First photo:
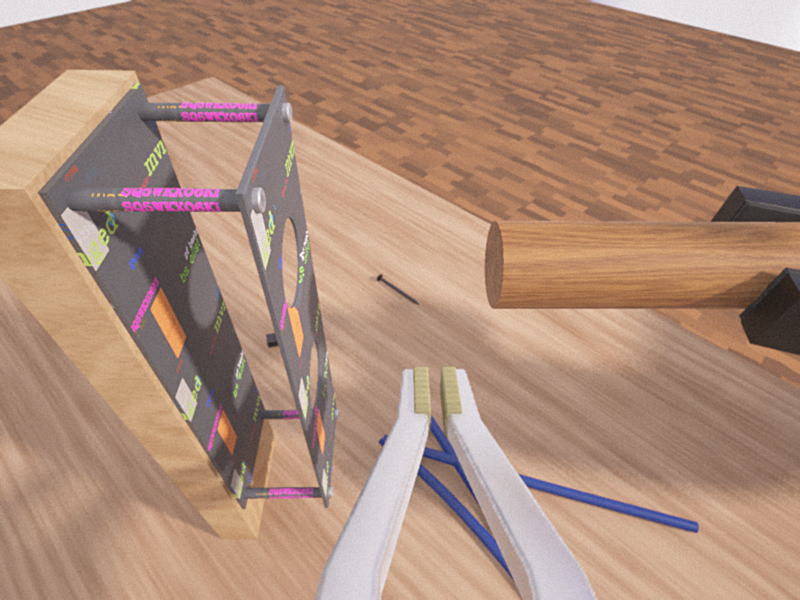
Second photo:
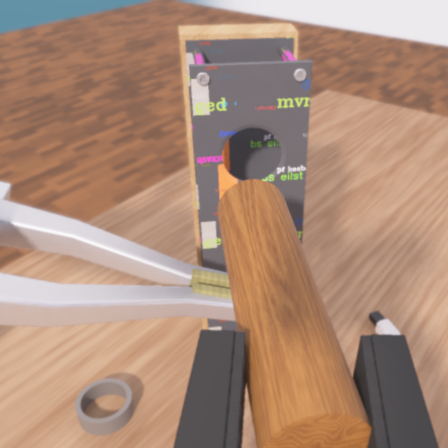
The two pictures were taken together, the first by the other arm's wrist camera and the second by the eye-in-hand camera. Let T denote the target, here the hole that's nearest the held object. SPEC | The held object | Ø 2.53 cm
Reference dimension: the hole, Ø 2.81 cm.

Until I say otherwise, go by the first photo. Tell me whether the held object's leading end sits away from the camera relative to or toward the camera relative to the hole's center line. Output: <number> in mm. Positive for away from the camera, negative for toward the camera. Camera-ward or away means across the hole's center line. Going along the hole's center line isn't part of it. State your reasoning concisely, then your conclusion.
The first photo: leading end at x=493, y=265, hole at x=294, y=263
The second photo: leading end at x=251, y=209, hole at x=252, y=156
Let g be the gap along the axis, d the offset away from the first photo's camera, and s the offset downward in the first photo
s ≈ 0.5 mm
In the first photo it looks 56.1 mm out along the axis: 0.98 g + 0.2 d = 56.1
In the second photo it looks 18.4 mm out along the axis: 0.45 g + 0.76 d + 0.47 s = 18.4
Solving: g = 59.6 mm, d = -11.4 mm
Final answer: -11.4

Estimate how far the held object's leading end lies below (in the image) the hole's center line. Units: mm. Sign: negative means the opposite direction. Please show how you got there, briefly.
Leading end at x=493, y=265, hole at x=294, y=263
Gap along the axis ≈ 59.5 mm
Pushed straight in, it lands at x=286, y=264
Its miss has a component of 1.6 px down in the image
Scale that way ≈ 3.37 px/mm
Offset = 1.6 / 3.37 = 0.5 mm
Final answer: 0.5
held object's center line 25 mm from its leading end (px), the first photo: x=578, y=265
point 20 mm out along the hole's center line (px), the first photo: x=358, y=263
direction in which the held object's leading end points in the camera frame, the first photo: [-1.00, 0.00, -0.03]
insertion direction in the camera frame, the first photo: [-1.00, 0.00, -0.03]
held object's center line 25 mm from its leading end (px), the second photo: x=262, y=248
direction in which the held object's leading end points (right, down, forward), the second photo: [-0.17, -0.56, 0.81]
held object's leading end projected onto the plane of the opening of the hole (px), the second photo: x=233, y=143

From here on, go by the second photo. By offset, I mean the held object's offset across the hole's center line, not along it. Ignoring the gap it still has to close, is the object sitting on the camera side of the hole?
Yes

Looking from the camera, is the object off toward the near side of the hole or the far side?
Near side
